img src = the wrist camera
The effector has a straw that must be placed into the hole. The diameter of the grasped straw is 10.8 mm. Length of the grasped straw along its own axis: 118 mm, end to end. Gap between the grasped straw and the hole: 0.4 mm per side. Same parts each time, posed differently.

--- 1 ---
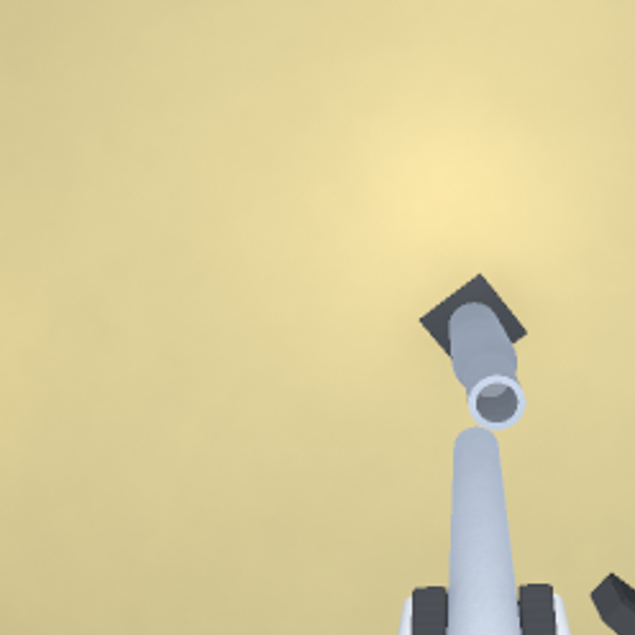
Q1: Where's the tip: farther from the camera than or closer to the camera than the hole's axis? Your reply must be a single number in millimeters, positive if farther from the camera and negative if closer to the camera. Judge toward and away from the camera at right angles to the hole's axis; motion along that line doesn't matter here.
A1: 2.9
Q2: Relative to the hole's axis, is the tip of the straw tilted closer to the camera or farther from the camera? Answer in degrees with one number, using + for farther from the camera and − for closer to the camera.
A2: -2
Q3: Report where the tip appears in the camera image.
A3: [476, 447]

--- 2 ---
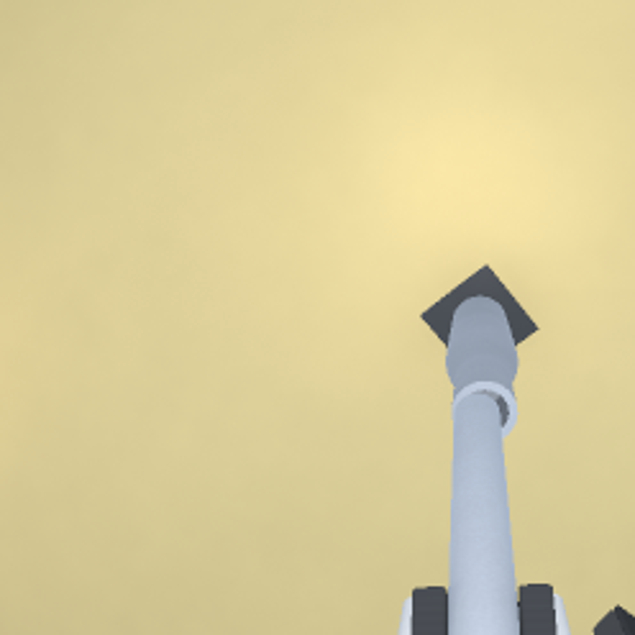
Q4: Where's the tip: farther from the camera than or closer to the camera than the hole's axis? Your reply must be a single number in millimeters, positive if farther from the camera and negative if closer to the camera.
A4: 0.0
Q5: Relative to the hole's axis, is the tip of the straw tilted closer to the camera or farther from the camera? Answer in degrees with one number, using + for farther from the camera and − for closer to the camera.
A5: -8
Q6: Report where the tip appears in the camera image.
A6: [477, 414]

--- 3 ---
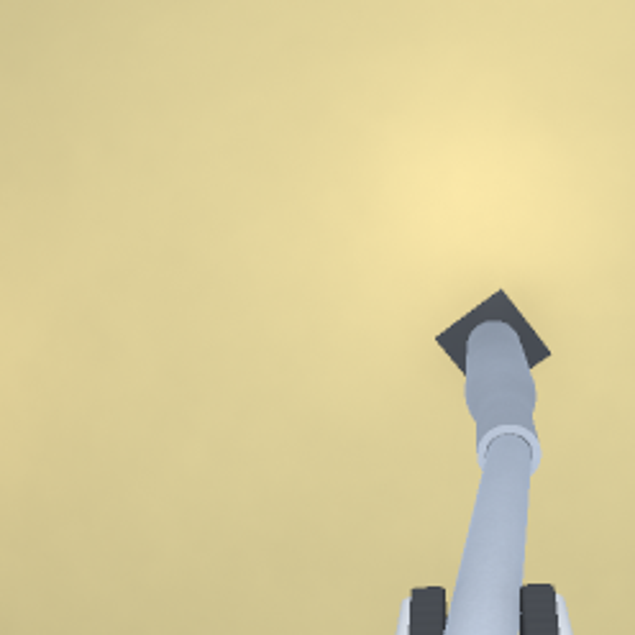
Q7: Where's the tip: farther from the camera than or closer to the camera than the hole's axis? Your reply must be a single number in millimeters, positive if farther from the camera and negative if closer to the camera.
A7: -0.3
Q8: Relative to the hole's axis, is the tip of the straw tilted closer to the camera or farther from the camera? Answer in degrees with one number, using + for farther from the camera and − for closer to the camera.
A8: 1
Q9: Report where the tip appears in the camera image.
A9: [509, 455]

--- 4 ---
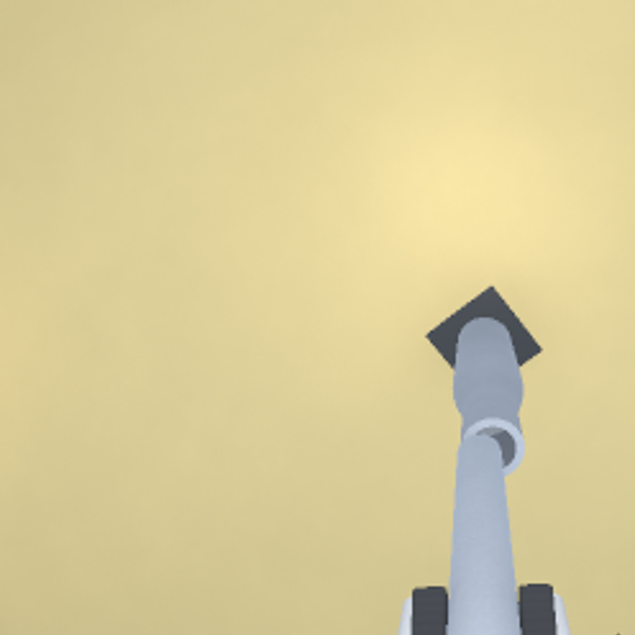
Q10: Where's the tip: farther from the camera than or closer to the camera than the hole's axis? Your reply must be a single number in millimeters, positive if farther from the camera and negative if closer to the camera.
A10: 0.8
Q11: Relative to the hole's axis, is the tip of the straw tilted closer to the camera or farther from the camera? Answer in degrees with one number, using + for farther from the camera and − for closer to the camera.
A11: 0
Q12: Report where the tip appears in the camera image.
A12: [479, 454]

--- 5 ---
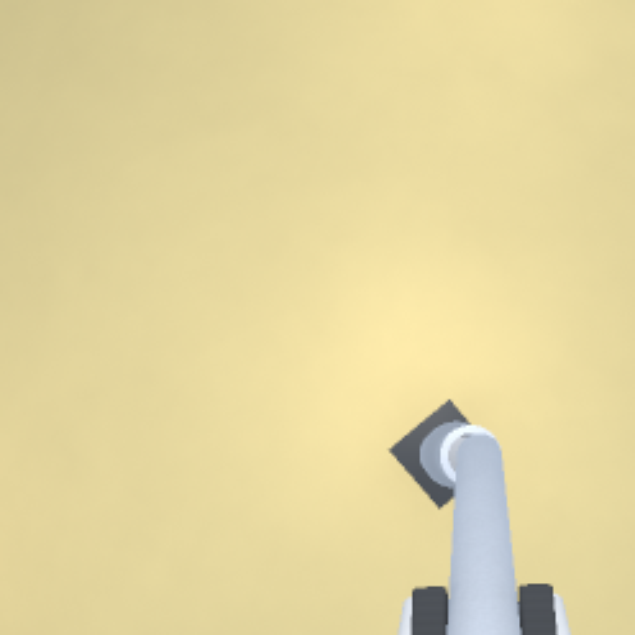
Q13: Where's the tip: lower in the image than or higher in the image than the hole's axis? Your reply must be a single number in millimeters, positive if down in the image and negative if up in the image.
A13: -0.3
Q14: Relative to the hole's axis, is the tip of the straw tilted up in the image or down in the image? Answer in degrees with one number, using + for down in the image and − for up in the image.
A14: -19
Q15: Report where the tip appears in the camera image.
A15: [479, 454]
